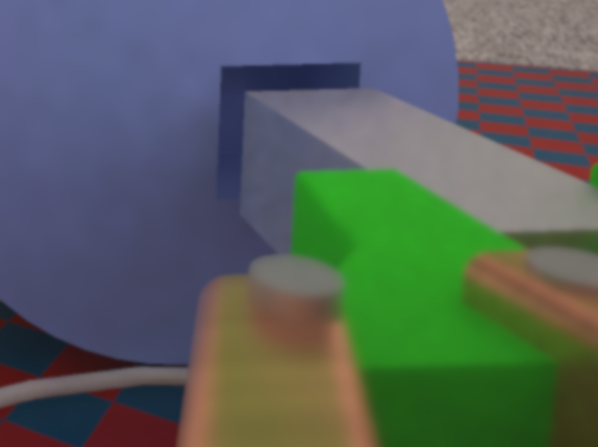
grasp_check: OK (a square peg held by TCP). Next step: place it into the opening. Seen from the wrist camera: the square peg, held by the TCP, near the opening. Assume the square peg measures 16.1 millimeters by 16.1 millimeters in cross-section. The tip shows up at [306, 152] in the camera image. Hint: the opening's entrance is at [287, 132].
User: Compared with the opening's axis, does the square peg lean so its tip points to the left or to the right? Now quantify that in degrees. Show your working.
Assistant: Tip at [306, 152]
10 mm back along its center line: [347, 180]
If it were straight, that would be at [346, 180]
The difference has a component of 0.3 px to the right
At about 8.72 px/mm, that's 0.3 / 8.72 = 0.0 mm
Its rear end leans asin(0.0 / 10) = 0° that way
Final answer: 0°
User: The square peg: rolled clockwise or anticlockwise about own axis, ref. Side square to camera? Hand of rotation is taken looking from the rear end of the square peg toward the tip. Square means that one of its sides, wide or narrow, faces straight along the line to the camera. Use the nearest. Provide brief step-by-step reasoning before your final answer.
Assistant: Across its tip, its midline runs from [302, 212] to [309, 90]
Square to the camera, that would run from [266, 202] to [346, 100]
So it's rolled about 36° anticlockwise
Final answer: anticlockwise
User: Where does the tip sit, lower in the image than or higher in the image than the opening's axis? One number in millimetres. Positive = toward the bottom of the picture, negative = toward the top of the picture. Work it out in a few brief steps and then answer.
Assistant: Tip at [306, 152], opening at [287, 132]
Gap along the axis ≈ 5.3 mm
Pushed straight in, it lands at [287, 139]
Its miss has a component of 7.1 px toward the bottom of the picture
Scale that way ≈ 7.28 px/mm
Offset = 7.1 / 7.28 = 1.0 mm
Final answer: 1.0
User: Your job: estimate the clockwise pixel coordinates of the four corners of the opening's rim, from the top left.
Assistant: [221, 66], [361, 62], [352, 195], [216, 199]
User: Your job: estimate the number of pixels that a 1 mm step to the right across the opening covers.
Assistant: 7.5
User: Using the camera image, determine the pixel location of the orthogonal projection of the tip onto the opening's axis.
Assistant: [306, 144]
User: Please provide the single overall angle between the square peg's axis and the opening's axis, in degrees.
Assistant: 0°
